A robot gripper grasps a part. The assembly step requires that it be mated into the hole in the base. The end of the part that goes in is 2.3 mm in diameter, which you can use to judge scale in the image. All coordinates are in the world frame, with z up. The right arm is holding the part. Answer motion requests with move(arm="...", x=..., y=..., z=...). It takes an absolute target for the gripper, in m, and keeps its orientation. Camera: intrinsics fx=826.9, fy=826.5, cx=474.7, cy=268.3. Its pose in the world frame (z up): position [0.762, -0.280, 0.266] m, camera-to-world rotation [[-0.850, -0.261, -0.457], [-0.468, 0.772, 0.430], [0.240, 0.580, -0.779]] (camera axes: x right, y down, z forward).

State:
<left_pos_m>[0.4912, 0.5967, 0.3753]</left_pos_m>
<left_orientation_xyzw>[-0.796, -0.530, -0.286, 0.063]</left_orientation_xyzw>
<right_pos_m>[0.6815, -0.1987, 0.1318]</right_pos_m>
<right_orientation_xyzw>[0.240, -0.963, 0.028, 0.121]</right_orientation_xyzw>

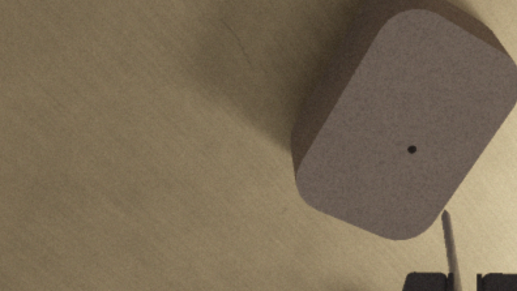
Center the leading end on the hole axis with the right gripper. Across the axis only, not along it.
move(arm="right", x=0.6811, y=-0.1952, z=0.1318)
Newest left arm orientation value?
[-0.796, -0.530, -0.286, 0.063]
